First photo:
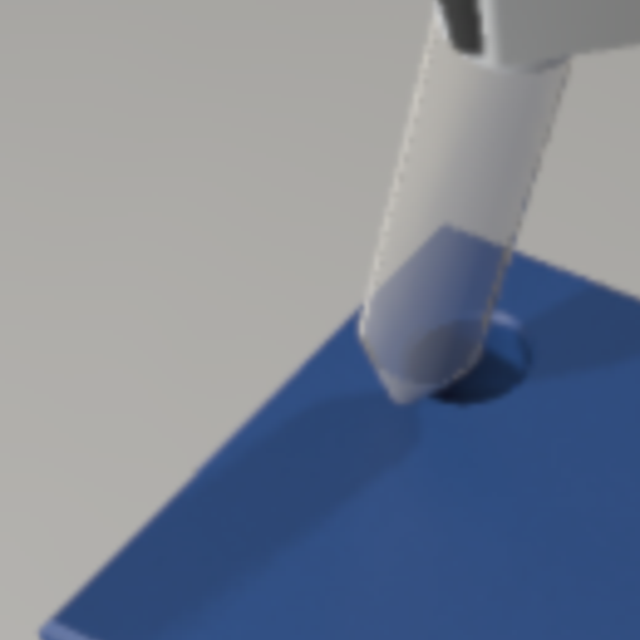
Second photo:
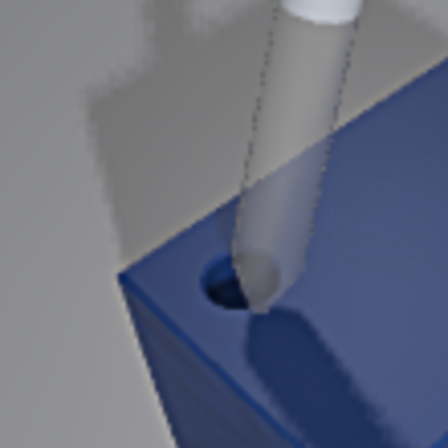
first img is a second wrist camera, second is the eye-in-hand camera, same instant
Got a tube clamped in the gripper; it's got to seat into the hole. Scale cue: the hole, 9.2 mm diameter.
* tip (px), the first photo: (405, 391)
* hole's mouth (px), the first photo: (469, 356)
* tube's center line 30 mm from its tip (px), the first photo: (476, 138)
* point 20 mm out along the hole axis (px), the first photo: (444, 148)
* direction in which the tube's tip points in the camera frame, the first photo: [-0.27, 0.58, 0.77]
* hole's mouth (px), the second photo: (240, 277)
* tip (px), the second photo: (258, 308)
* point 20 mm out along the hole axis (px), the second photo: (215, 163)
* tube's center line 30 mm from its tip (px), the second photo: (299, 97)
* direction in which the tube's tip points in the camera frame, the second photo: [-0.25, 0.85, 0.47]
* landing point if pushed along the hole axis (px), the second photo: (259, 311)
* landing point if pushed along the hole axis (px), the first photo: (405, 396)

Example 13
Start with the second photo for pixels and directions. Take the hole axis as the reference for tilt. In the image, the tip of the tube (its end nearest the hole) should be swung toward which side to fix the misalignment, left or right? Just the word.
right

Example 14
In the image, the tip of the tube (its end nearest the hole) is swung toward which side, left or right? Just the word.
left

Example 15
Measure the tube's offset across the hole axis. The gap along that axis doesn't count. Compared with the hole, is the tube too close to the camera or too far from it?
Too close

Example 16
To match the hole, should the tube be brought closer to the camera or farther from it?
Farther

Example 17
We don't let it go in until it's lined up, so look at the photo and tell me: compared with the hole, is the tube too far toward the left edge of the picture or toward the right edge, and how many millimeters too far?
Toward the right edge, 1.3 mm

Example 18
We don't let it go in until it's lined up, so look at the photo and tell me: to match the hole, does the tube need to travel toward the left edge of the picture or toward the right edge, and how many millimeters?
Toward the left edge, 1.3 mm

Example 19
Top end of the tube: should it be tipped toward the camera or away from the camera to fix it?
toward

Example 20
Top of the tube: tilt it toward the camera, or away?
Toward

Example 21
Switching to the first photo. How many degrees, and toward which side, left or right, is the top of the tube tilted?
13 degrees, right

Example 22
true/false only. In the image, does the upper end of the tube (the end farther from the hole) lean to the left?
false
